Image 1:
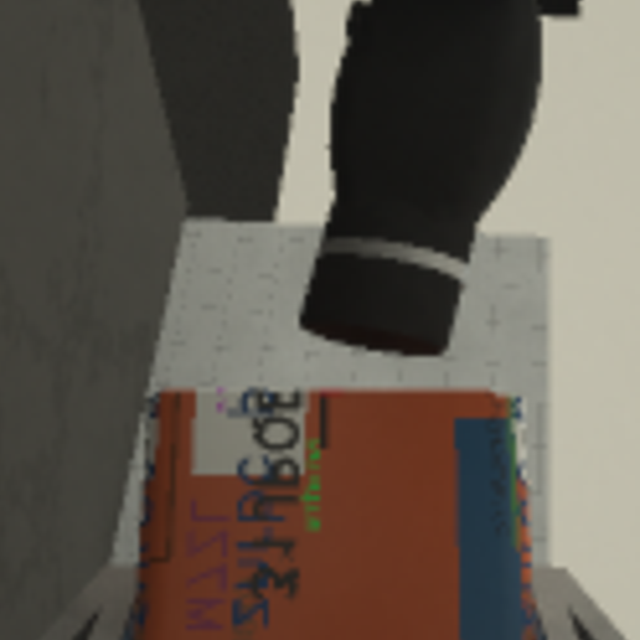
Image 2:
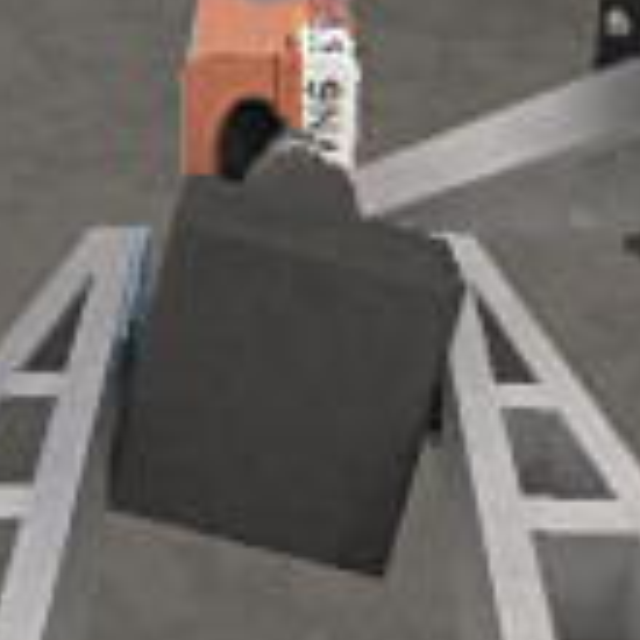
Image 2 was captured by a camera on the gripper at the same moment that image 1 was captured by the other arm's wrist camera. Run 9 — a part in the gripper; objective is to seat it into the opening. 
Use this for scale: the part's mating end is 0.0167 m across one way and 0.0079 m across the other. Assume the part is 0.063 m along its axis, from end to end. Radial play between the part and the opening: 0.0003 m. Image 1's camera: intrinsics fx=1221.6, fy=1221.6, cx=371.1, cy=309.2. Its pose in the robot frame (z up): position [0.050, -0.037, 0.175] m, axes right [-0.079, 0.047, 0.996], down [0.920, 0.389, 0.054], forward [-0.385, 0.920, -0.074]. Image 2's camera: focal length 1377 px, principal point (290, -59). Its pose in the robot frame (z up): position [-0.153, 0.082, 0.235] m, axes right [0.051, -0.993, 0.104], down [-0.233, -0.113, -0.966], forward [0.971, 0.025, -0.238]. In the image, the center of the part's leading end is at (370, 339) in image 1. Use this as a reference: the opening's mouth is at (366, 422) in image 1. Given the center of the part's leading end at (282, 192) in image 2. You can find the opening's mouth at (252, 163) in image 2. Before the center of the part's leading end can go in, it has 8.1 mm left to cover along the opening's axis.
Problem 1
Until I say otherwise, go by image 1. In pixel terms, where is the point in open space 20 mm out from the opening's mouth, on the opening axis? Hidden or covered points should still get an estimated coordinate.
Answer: (366, 250)
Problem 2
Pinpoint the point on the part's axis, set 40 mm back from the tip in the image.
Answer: (453, 24)
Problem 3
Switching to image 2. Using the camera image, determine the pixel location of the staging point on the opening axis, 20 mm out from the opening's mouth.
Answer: (246, 245)
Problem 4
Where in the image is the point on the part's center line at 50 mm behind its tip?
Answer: (281, 341)
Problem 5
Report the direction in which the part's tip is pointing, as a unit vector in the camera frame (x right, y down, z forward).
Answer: [-0.01, -0.07, 1.00]
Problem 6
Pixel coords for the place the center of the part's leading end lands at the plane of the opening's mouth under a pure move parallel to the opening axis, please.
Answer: (283, 161)
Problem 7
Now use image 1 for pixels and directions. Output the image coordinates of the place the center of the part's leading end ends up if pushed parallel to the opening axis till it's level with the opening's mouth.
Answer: (370, 413)
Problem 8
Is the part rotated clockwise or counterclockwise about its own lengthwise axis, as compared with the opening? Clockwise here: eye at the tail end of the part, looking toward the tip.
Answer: clockwise
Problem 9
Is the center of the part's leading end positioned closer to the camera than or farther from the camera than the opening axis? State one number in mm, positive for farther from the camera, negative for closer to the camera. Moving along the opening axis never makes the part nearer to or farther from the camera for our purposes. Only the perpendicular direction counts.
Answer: -4
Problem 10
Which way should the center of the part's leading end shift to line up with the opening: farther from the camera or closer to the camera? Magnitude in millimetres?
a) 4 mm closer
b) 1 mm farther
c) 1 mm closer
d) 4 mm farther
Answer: d
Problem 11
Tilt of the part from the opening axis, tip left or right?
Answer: left
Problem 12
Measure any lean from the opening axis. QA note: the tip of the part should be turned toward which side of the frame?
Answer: Right
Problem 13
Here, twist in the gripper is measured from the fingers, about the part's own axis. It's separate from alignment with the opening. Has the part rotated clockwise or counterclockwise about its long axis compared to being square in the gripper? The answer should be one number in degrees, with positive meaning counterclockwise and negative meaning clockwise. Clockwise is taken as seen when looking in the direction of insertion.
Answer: -14
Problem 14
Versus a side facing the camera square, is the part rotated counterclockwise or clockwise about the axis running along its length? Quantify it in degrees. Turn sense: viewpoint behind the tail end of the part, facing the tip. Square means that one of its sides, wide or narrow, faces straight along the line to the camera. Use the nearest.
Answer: clockwise, 17°
